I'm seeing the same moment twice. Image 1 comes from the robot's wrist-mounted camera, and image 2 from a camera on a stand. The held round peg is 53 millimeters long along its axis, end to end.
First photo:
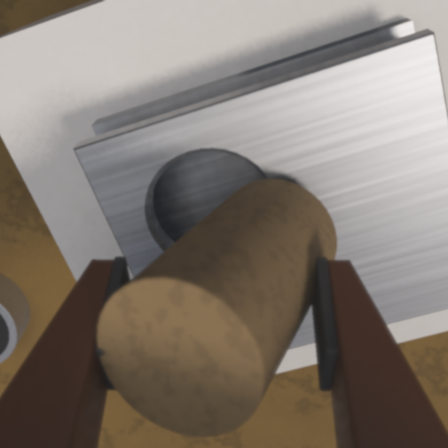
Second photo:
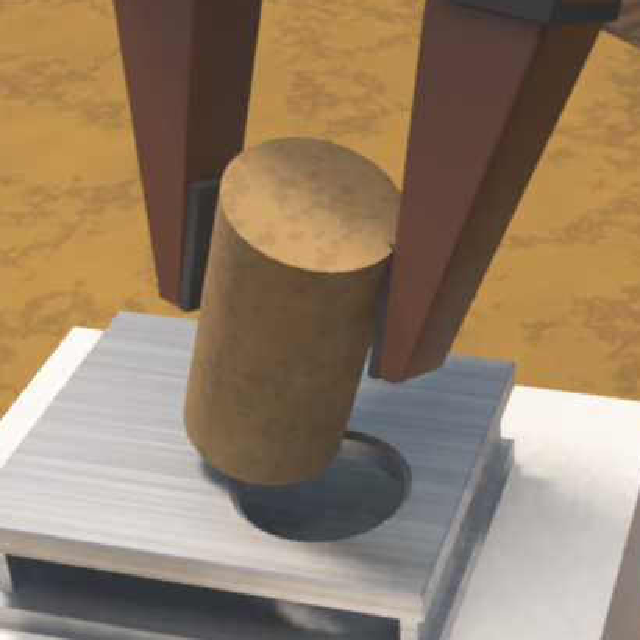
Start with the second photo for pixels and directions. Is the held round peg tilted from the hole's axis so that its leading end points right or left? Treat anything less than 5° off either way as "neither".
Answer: Left
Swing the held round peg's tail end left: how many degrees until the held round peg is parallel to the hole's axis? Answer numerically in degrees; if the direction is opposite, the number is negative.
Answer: 12.5
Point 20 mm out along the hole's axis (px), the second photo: (313, 388)
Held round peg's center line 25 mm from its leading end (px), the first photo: (238, 284)
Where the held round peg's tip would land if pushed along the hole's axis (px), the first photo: (275, 228)
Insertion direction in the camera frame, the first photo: [0.00, -0.46, 0.89]
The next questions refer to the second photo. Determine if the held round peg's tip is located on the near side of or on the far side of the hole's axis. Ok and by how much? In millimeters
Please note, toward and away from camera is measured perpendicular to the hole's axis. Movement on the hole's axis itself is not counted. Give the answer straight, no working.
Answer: 12.9 mm to the far side
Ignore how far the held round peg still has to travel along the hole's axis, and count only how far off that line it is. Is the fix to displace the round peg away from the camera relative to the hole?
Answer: No
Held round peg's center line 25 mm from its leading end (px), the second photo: (286, 325)
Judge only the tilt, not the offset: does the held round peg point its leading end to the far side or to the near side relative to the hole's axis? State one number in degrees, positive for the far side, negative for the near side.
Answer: 15.8
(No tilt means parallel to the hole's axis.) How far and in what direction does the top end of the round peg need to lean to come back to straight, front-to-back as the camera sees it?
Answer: 15.8° away from the camera
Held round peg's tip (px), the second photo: (264, 420)
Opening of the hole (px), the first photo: (211, 212)
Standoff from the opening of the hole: 5.1 mm
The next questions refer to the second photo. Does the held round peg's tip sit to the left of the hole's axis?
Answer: Yes
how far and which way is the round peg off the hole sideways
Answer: 8.8 mm left
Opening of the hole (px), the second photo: (321, 483)
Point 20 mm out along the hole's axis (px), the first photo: (206, 252)
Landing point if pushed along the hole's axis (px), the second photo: (266, 443)
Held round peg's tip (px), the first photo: (276, 238)
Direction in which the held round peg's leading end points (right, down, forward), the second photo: [-0.23, 0.57, 0.79]
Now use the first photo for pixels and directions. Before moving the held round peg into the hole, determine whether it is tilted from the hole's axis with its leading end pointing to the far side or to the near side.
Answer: Far side
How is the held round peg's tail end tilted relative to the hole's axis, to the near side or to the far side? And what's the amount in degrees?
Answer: 3.8° to the near side
